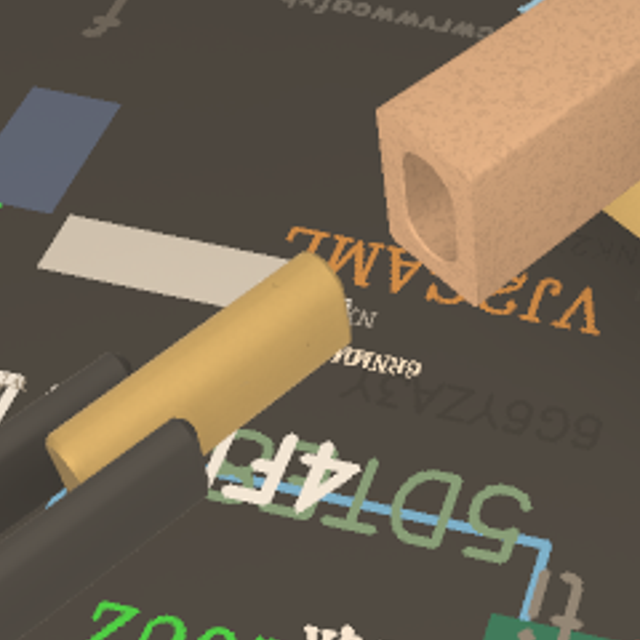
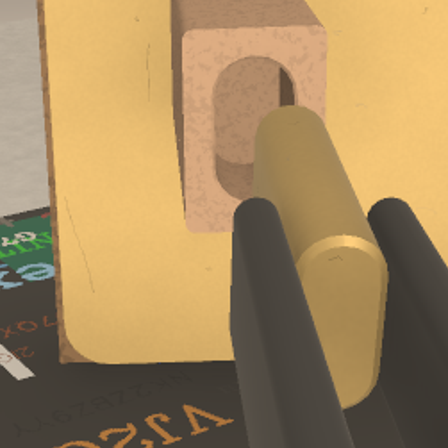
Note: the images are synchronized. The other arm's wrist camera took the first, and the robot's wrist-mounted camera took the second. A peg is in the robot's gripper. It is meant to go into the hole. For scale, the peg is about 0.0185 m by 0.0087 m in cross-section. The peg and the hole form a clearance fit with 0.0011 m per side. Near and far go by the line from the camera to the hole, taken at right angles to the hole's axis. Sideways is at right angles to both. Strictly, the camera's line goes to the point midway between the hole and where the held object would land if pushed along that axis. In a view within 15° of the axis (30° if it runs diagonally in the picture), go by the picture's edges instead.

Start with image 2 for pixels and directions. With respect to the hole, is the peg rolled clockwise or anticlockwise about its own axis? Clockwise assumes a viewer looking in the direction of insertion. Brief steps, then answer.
Across its tip, its midline runs from [258, 175] to [317, 175]
Matched to the hole, that would run from [258, 176] to [317, 174]
So it's rolled about 2° clockwise
Final answer: Clockwise
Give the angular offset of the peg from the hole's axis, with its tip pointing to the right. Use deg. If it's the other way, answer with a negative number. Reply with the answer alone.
1
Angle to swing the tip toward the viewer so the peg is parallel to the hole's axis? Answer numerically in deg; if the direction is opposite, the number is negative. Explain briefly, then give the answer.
If it were straight, the peg would be seen about 20° from end-on
It's seen about 22° from end-on
Its tail end leans 22 - 20 = 2° away from the viewer, so its tip points toward the viewer
Final answer: -2
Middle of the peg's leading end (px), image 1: [330, 295]
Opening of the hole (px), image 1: [428, 210]
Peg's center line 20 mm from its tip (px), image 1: [207, 386]
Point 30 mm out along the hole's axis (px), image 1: [256, 332]
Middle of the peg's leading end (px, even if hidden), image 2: [288, 175]
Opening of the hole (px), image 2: [254, 132]
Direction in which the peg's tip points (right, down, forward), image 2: [0.00, -0.41, 0.91]
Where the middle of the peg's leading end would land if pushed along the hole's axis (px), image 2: [271, 129]
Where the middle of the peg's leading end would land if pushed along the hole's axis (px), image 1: [438, 217]
